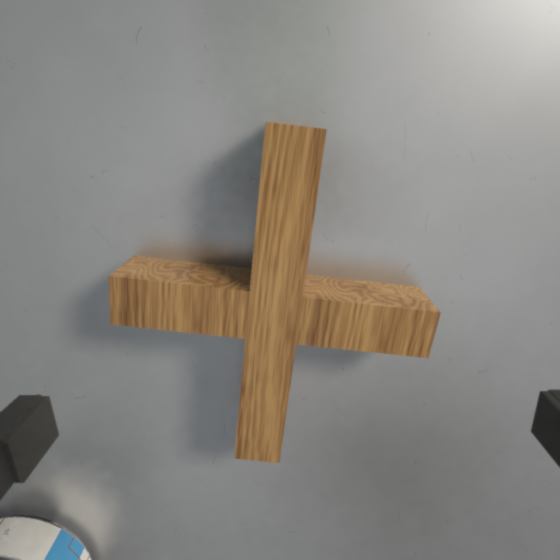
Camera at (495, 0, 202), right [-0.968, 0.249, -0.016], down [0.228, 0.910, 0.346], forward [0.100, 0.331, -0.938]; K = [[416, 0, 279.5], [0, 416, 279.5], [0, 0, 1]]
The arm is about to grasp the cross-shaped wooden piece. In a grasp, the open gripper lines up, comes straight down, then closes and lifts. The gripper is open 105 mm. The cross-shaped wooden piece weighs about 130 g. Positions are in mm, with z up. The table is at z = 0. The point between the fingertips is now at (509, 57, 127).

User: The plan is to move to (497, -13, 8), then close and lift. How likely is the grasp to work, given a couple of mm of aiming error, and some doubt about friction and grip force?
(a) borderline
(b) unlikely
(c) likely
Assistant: b

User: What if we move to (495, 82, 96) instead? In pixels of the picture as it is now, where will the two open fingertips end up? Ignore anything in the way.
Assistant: (180, 406) and (526, 403)

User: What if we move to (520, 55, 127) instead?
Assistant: (3, 416) and (478, 412)

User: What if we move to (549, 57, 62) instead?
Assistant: (46, 324) and (324, 321)

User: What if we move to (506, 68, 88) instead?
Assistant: (142, 362) and (476, 358)

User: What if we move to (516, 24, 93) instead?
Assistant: (43, 243) and (429, 236)
